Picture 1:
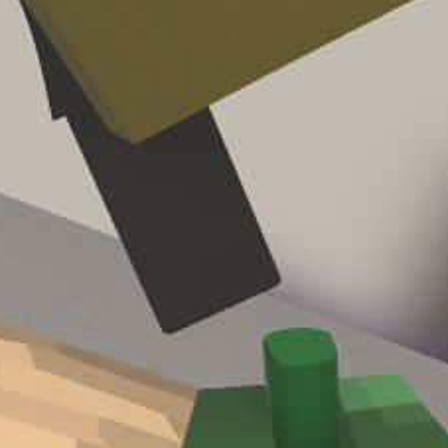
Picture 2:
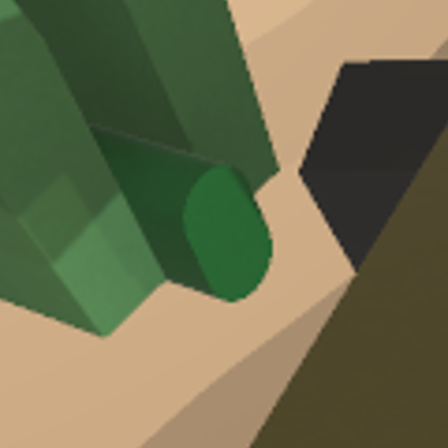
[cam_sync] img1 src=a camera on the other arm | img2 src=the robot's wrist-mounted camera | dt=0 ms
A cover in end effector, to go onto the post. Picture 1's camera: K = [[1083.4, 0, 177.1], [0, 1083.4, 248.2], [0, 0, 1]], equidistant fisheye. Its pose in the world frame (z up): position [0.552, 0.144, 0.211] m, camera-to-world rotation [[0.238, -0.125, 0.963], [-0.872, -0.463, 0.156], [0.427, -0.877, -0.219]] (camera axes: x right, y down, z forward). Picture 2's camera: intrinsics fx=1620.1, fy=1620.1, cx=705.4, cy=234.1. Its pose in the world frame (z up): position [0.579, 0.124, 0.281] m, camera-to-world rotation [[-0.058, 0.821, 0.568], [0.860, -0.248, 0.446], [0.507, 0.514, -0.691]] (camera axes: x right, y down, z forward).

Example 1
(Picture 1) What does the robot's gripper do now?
Swing the cover's back end 18 degrees right, pivoting on its leading end. Turn it 9 degrees clockwise, as seen from its back end. Move the cover 7.4 mm right. Then push it straight on.
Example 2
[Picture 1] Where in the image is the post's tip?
(299, 345)
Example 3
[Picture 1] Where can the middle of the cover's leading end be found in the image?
(210, 290)
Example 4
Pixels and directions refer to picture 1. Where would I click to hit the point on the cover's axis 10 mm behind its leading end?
(164, 185)
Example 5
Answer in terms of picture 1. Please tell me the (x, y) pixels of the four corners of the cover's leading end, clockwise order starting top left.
(146, 296), (248, 250), (284, 283), (165, 338)
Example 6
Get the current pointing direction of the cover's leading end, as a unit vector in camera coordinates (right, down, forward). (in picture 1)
[0.39, 0.89, 0.21]
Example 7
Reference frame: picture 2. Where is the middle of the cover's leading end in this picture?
(358, 186)
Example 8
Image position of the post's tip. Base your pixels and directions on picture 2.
(229, 234)
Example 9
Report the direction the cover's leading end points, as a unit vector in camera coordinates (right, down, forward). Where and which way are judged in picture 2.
[-0.97, -0.01, 0.24]
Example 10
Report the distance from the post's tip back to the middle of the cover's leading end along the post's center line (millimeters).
5.5 mm
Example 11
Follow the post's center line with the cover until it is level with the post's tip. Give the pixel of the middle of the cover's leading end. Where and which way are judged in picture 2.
(298, 168)
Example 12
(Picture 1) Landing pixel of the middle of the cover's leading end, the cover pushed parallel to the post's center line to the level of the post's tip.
(215, 352)
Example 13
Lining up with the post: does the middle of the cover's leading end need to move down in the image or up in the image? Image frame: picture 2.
Down
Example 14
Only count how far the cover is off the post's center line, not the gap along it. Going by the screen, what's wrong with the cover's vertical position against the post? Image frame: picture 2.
It's high
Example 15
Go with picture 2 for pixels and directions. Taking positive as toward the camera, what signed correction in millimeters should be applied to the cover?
+4.6 mm
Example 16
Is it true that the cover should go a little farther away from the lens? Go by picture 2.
No
